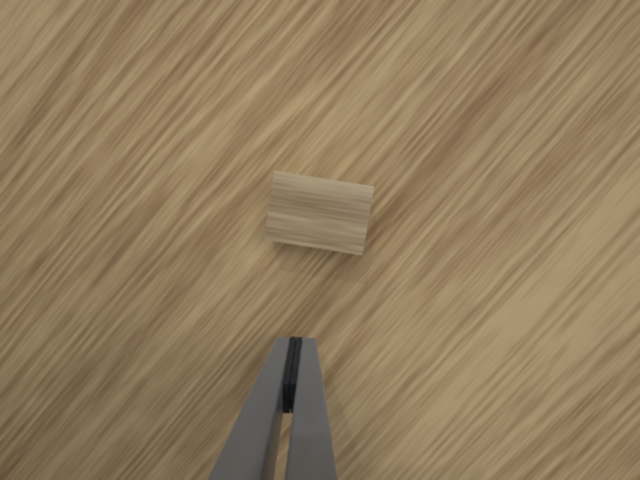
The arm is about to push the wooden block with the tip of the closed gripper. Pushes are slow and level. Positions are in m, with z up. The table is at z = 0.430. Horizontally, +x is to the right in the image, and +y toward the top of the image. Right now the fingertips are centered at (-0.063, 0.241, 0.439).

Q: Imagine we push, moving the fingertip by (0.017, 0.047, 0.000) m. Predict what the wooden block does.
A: It slides, and turns counterclockwise by about 15° (seen from above).

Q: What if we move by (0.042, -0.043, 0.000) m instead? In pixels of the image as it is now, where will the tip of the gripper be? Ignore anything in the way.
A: (395, 449)
